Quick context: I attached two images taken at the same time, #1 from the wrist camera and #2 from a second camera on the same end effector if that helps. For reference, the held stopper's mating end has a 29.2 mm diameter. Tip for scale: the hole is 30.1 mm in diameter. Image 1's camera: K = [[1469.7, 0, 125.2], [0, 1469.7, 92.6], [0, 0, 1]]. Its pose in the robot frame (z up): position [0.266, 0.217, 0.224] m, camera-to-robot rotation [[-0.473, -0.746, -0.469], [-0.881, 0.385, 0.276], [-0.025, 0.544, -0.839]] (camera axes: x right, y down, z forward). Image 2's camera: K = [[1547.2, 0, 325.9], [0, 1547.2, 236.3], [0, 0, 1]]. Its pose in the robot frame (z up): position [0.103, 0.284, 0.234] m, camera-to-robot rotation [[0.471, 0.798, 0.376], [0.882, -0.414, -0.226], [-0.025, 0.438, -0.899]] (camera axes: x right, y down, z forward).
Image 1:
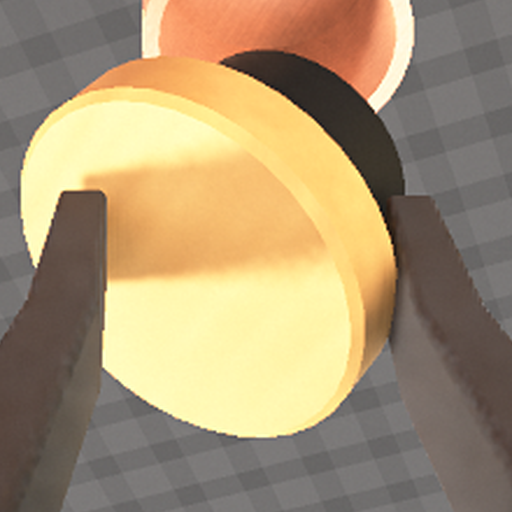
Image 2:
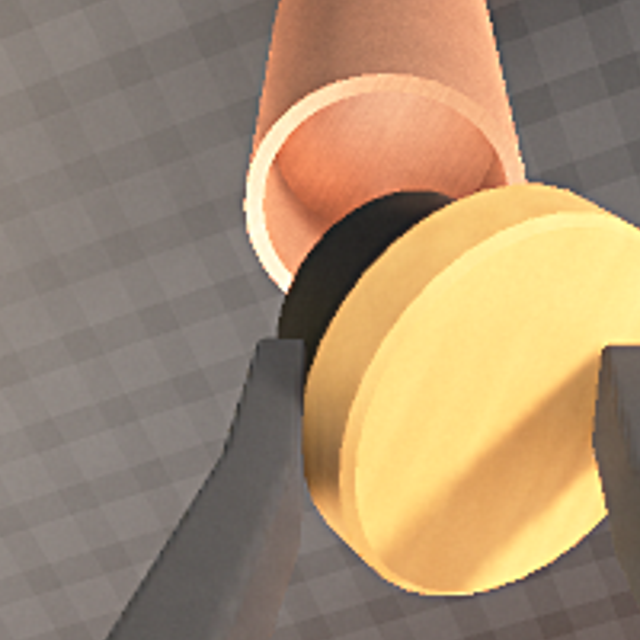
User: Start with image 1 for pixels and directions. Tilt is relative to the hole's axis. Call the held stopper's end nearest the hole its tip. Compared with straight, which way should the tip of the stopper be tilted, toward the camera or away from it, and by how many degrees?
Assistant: Toward the camera, 6°

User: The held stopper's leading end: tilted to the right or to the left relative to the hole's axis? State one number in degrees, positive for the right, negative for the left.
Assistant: +32

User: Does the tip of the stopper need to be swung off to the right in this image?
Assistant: No.

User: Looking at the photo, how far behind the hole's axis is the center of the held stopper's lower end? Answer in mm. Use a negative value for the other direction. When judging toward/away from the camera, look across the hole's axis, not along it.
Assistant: 0.0

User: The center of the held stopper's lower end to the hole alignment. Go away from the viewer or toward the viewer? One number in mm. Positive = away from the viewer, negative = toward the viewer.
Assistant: 0.0
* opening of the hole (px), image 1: [277, 41]
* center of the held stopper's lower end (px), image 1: [291, 161]
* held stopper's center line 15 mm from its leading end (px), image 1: [221, 229]
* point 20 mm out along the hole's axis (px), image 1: [287, 130]
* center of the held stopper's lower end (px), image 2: [388, 310]
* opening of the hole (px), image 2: [386, 207]
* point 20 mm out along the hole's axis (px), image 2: [387, 283]
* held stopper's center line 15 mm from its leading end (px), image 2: [472, 373]
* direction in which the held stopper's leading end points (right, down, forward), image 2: [-0.52, -0.38, 0.76]
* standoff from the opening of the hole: 26.0 mm
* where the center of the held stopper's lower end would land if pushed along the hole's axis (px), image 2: [386, 207]
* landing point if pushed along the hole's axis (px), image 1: [277, 41]
